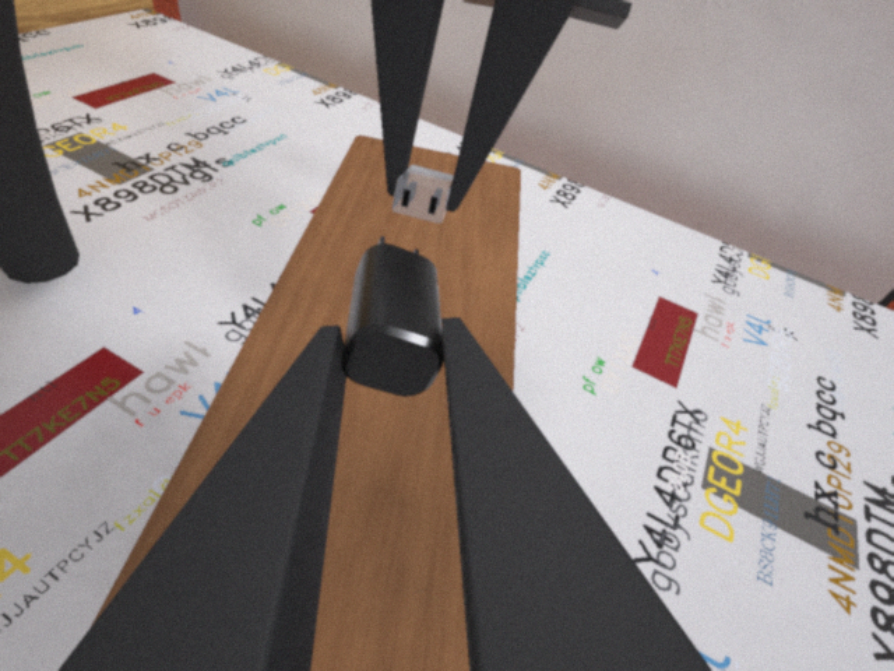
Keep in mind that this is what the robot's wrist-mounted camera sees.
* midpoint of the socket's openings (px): (419, 201)
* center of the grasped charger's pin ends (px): (397, 249)
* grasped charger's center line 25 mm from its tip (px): (395, 287)
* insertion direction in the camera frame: [0.14, -0.48, 0.86]
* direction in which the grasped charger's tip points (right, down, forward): [-0.06, -0.60, 0.79]
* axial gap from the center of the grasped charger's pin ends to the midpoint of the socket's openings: 60.6 mm
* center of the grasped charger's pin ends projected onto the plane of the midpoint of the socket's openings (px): (427, 203)
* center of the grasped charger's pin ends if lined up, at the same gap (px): (387, 247)
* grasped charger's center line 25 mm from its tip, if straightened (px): (379, 277)
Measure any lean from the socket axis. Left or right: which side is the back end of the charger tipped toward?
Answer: Right
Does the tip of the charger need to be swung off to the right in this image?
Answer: Yes.
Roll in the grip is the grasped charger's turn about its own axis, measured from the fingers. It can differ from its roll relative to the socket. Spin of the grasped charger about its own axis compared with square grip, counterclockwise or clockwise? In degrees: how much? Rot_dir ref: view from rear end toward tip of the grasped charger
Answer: 27° clockwise
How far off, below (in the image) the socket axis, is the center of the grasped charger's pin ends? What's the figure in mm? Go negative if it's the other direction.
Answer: 0.6
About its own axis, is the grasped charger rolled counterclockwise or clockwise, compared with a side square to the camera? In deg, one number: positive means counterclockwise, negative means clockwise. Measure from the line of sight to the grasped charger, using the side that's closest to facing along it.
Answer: -20
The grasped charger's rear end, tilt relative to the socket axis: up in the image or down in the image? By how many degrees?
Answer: 8° down
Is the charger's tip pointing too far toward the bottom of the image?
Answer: No
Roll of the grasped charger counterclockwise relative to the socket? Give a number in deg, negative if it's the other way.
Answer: -13
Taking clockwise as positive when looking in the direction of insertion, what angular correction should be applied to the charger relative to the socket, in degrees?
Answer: -13°
